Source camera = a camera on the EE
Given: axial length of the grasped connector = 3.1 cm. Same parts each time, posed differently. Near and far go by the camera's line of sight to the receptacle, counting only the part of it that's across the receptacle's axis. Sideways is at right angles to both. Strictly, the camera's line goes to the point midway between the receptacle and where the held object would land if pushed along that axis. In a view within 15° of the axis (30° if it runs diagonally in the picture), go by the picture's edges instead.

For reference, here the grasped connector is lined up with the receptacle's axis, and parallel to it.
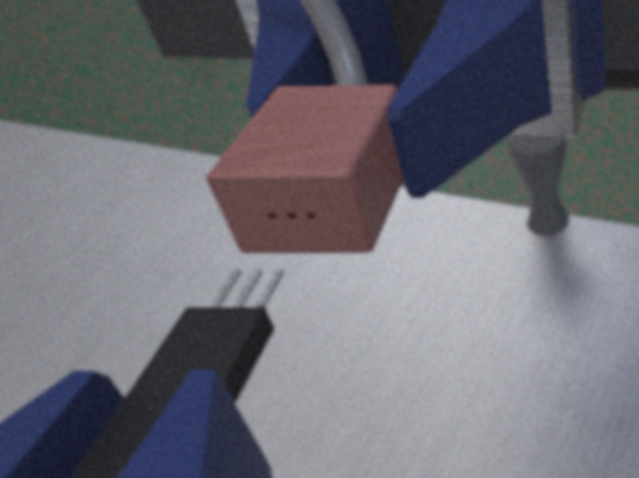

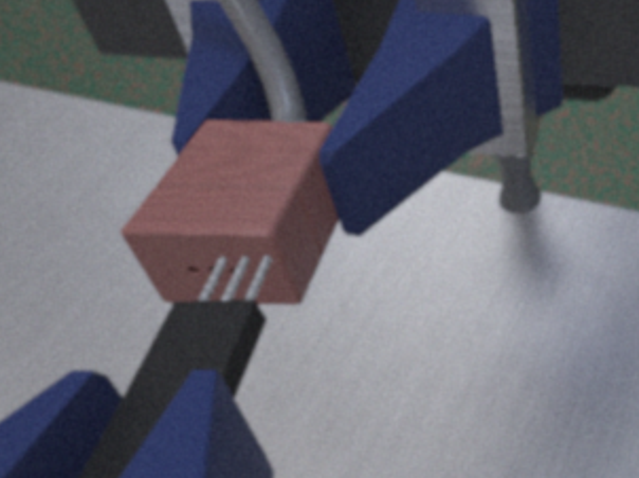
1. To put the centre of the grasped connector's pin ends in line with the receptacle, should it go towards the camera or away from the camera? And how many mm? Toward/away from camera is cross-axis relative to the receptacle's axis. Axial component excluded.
Away, 9.3 mm
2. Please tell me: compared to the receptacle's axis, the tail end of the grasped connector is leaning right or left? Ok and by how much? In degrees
Right, 3.1 deg
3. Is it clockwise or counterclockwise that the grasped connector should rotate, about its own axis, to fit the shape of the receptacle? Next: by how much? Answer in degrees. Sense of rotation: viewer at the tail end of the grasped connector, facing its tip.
Clockwise, 2.0 deg
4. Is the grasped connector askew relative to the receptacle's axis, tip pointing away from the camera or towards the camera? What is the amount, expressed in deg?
Towards, 1.0 deg
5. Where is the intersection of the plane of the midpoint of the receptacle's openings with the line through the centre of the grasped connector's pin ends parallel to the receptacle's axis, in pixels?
(258, 237)

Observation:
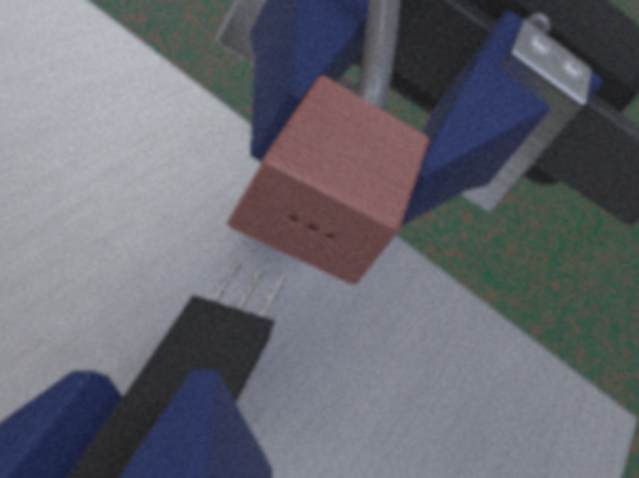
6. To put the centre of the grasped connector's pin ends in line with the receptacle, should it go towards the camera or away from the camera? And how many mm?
Away, 0.3 mm
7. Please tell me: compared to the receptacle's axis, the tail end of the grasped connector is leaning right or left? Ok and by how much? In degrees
Left, 1.7 deg
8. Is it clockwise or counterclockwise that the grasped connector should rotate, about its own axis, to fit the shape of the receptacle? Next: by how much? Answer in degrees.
Clockwise, 11.6 deg
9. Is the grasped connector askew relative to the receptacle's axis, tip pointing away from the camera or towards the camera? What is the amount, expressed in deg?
Towards, 1.9 deg
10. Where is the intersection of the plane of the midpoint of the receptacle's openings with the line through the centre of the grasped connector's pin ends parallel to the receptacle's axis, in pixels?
(289, 216)

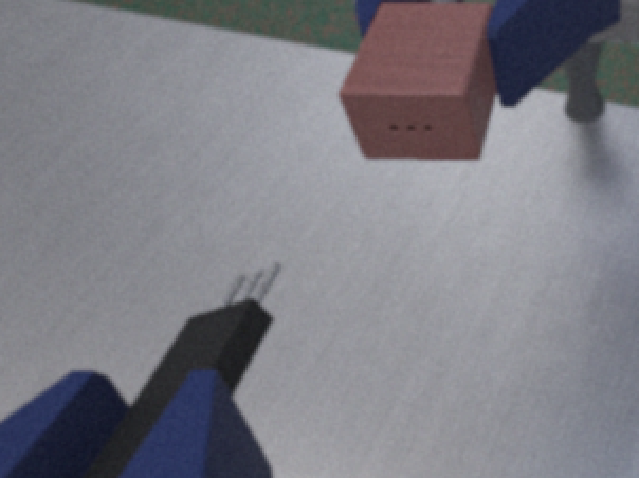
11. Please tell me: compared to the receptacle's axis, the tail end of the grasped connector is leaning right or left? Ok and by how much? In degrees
Left, 3.4 deg
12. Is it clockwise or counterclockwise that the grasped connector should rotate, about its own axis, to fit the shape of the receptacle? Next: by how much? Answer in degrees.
Clockwise, 20.0 deg
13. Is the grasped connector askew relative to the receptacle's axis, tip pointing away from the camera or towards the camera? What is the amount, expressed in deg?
Away, 9.4 deg
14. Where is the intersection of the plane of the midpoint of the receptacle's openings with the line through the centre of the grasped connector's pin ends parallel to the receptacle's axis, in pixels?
(334, 115)

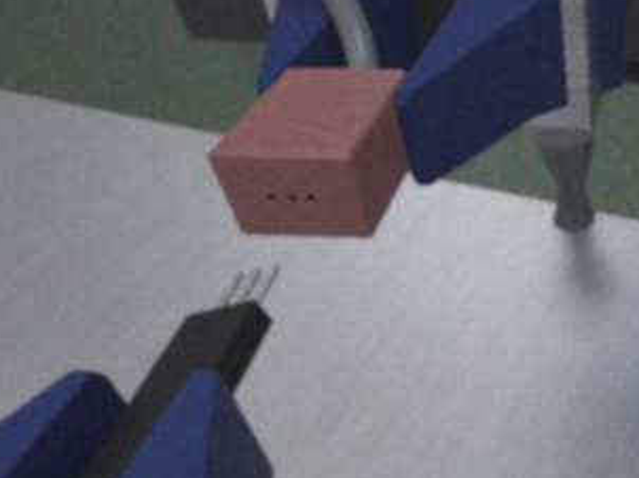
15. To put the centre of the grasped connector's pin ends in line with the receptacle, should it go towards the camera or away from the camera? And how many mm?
Towards, 1.8 mm
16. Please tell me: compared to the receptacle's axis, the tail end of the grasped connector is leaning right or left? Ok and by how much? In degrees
Right, 2.6 deg
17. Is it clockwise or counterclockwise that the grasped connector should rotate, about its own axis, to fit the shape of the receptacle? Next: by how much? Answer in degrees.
Clockwise, 16.1 deg
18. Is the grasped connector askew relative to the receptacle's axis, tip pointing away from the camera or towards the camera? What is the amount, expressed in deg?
Away, 2.2 deg
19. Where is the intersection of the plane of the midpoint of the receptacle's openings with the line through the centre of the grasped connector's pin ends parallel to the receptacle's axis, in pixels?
(298, 214)

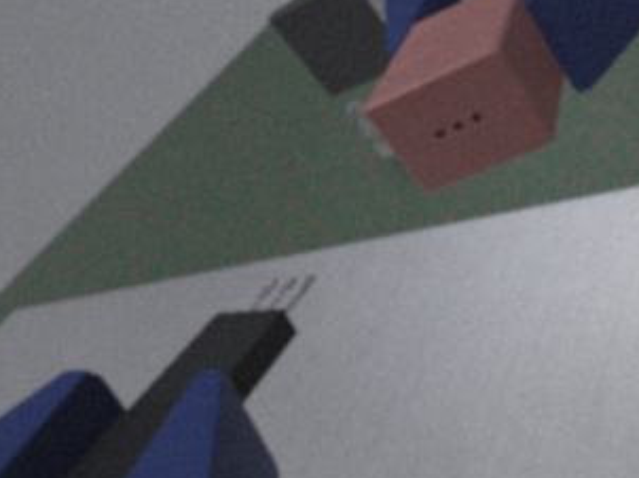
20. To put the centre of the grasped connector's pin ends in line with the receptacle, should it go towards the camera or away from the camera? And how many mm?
Towards, 23.4 mm
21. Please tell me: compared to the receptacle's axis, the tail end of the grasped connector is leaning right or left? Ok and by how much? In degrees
Left, 9.1 deg
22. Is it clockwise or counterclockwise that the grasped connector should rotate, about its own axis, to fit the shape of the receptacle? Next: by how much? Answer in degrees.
Counterclockwise, 13.0 deg
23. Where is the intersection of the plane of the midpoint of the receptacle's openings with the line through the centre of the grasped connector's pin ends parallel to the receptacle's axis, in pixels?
(321, 228)

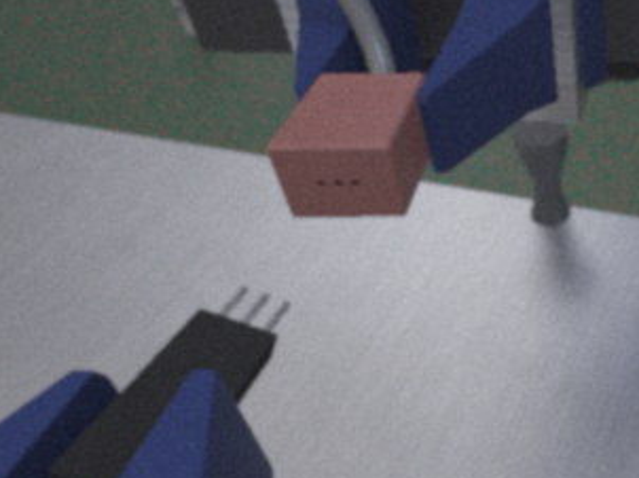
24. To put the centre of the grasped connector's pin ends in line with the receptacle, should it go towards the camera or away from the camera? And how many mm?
Away, 1.3 mm
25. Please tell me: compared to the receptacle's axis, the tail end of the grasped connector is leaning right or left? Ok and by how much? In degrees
Left, 6.1 deg
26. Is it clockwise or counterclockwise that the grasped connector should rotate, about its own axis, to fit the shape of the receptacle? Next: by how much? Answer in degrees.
Counterclockwise, 25.3 deg
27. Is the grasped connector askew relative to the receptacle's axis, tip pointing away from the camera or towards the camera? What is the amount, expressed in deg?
Away, 10.4 deg
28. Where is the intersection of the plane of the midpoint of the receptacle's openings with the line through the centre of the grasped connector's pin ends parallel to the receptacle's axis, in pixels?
(334, 175)
